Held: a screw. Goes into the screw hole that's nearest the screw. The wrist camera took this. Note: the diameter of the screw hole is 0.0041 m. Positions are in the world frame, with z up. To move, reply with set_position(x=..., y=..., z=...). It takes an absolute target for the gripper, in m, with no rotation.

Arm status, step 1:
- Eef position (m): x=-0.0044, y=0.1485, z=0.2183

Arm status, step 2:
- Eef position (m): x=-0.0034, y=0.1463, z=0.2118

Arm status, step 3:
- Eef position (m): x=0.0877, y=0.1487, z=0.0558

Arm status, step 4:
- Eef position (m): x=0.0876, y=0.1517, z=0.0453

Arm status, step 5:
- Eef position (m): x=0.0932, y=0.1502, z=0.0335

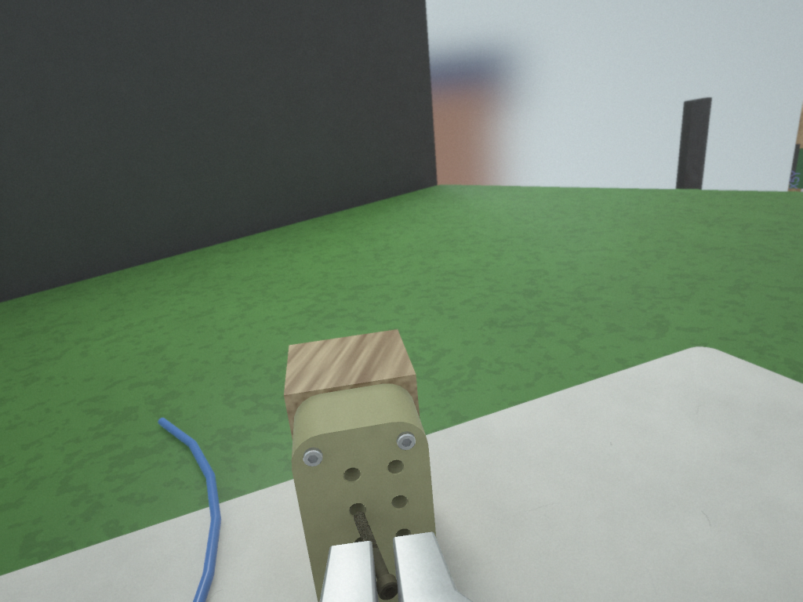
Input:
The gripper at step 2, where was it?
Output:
x=-0.0034, y=0.1463, z=0.2118
